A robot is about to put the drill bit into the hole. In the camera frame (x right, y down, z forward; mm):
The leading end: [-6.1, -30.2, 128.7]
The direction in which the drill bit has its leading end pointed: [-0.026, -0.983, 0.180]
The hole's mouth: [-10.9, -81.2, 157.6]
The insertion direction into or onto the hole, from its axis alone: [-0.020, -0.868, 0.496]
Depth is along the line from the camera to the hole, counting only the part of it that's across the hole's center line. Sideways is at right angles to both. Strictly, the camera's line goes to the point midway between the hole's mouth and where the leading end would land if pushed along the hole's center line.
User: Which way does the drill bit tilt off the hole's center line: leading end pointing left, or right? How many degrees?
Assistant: Left, 1.6°
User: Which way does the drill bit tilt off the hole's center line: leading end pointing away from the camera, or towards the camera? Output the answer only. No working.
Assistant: Towards
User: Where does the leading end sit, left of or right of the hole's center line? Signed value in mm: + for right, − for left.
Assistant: +3.6
